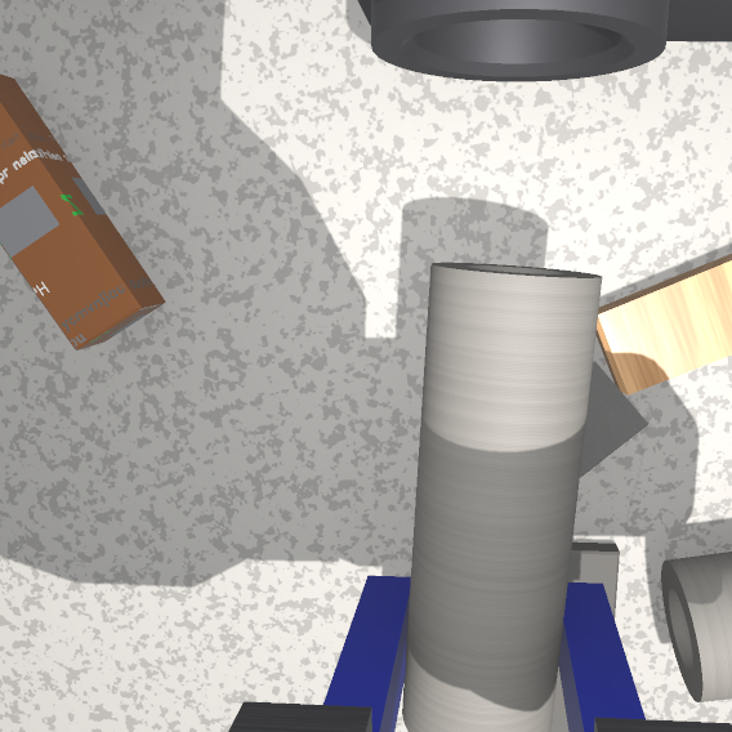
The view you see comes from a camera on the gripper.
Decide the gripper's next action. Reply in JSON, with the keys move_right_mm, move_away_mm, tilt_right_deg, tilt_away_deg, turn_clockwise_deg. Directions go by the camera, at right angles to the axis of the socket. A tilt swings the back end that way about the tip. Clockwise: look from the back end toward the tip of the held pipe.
{"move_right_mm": -1.4, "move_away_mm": -7.8, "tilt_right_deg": 3, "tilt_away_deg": 0, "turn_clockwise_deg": 0}
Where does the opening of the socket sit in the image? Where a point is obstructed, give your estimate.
(515, 52)
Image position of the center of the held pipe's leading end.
(515, 269)
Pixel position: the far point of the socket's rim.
(515, 74)
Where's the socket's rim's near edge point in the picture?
(516, 23)
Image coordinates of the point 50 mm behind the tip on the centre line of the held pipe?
(493, 515)
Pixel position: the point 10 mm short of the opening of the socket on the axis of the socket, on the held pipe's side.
(513, 114)
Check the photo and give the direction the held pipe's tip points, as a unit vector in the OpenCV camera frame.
[0.07, -0.98, -0.20]
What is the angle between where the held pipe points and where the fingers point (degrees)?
89.5 deg
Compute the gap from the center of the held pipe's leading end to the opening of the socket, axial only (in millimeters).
37 mm
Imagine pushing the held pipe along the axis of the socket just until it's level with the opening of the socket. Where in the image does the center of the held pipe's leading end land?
(523, 63)
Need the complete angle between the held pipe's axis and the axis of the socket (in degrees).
2.8 deg
